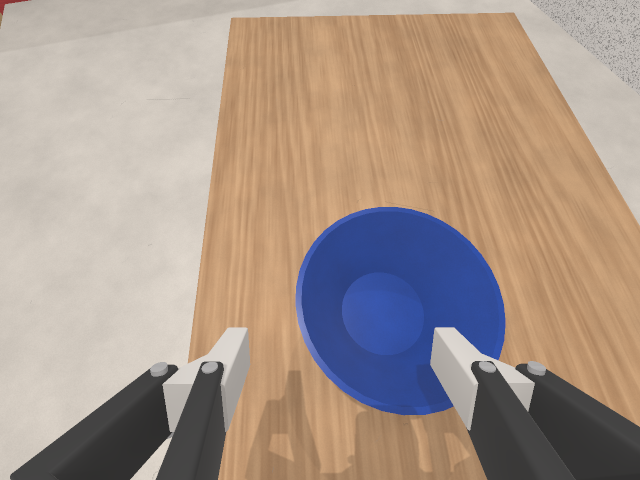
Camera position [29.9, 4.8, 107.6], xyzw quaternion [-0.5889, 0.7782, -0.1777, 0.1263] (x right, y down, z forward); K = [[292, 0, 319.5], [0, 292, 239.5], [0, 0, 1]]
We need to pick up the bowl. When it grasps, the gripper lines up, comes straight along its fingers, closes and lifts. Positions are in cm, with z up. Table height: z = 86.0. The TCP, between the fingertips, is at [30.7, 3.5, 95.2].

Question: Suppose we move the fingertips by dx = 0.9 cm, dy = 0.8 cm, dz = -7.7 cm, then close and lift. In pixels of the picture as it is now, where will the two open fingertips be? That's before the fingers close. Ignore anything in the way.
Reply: [259, 347] and [372, 347]

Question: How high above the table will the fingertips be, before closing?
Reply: 1.6 cm

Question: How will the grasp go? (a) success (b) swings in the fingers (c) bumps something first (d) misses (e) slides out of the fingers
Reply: c

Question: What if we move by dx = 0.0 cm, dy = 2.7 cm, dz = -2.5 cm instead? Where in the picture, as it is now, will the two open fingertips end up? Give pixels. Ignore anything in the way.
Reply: [201, 369] and [359, 369]

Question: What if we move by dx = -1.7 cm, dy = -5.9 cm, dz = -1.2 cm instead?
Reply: [394, 350] and [560, 349]

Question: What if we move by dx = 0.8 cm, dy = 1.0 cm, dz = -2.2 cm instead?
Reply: [235, 341] and [389, 341]

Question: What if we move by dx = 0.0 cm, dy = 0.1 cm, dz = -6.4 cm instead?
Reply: [269, 357] and [391, 357]
